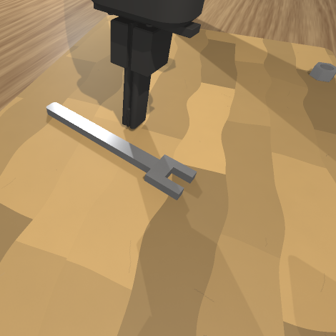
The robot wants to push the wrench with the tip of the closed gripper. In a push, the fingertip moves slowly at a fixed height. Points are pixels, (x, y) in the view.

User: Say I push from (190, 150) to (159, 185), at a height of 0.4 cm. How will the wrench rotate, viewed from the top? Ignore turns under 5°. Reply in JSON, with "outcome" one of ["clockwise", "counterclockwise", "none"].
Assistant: {"outcome": "clockwise"}
